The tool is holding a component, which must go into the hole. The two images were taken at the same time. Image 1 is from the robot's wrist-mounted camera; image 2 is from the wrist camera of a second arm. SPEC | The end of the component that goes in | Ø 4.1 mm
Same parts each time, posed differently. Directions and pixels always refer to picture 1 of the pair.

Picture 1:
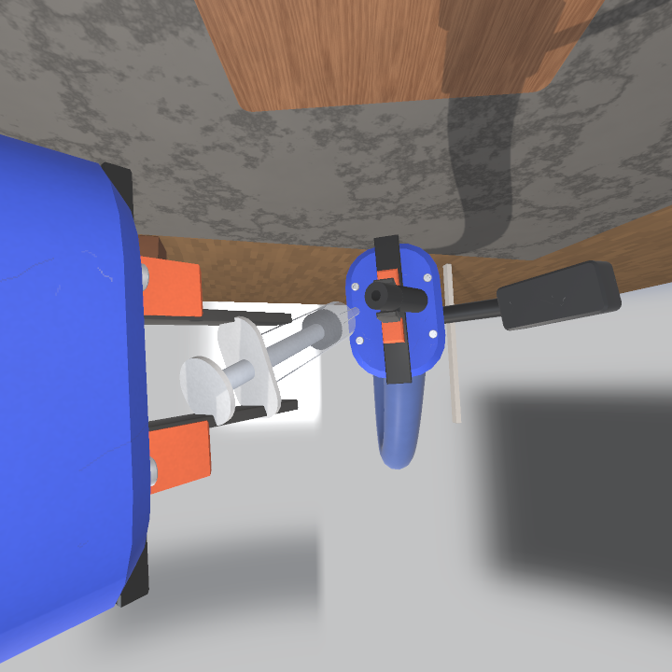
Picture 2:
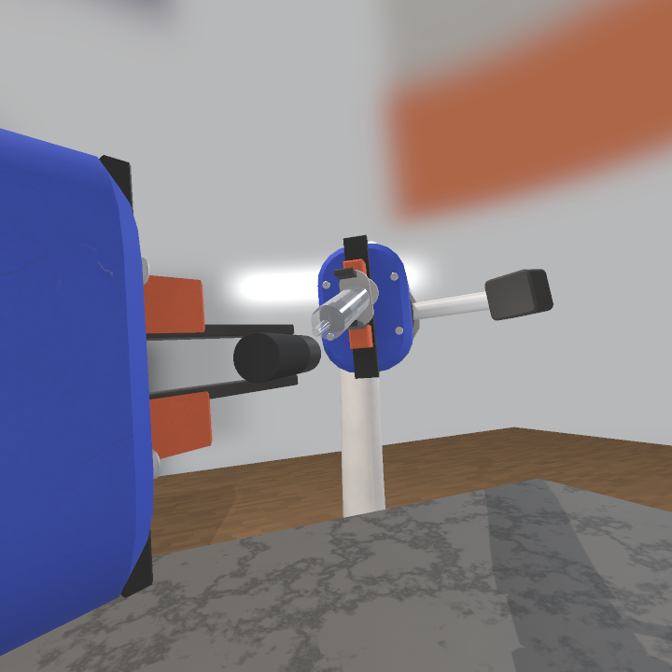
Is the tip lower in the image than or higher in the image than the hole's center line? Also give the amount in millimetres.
7.4 mm lower
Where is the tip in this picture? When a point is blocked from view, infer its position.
(356, 310)
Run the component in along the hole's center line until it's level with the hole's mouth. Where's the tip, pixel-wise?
(378, 312)
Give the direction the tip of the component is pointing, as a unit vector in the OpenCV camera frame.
[0.53, -0.29, 0.80]

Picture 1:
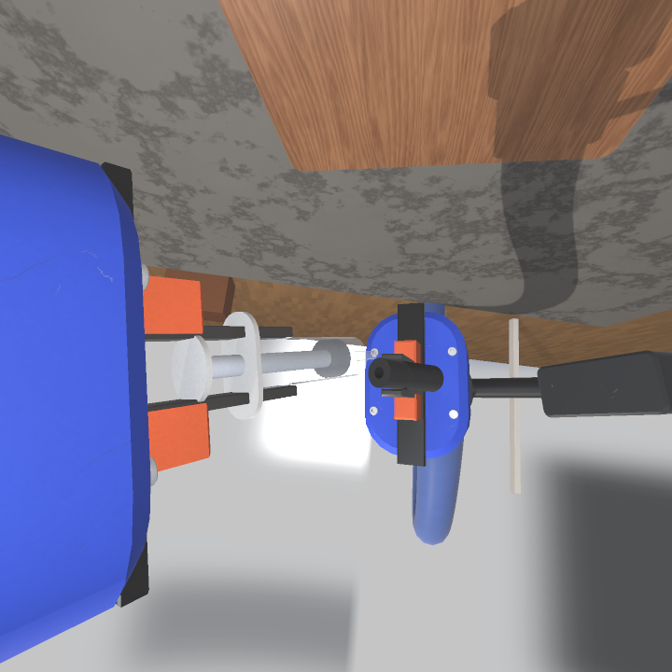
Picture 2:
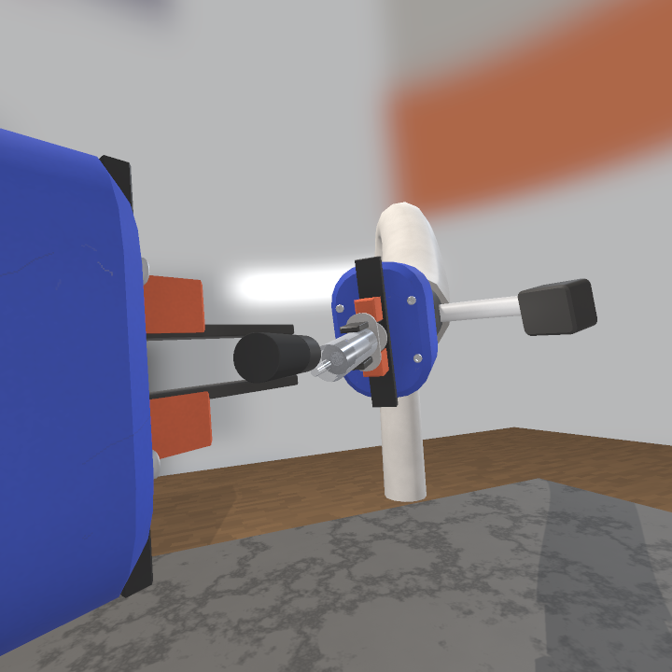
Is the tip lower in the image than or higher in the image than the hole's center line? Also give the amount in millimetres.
7.1 mm higher
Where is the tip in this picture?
(373, 354)
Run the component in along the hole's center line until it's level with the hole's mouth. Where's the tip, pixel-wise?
(382, 356)
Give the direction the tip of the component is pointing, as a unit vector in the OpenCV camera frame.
[0.67, 0.00, 0.74]

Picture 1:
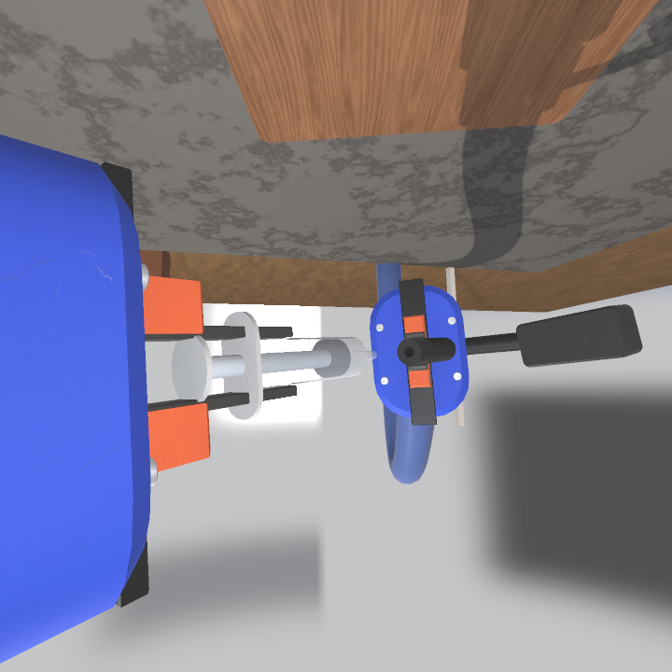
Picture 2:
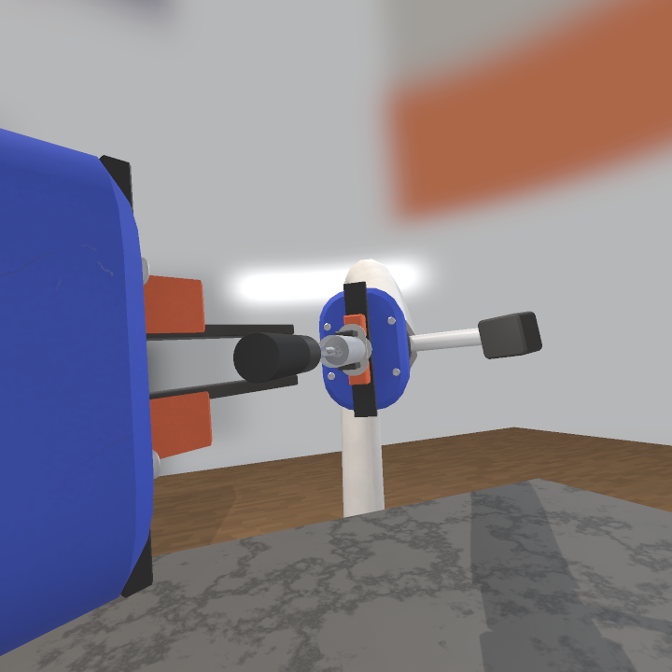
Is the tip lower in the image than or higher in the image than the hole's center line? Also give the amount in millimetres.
0.0 mm
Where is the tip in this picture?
(373, 354)
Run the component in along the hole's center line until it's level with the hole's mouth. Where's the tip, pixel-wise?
(408, 351)
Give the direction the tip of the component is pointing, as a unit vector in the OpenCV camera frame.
[0.67, 0.00, 0.74]
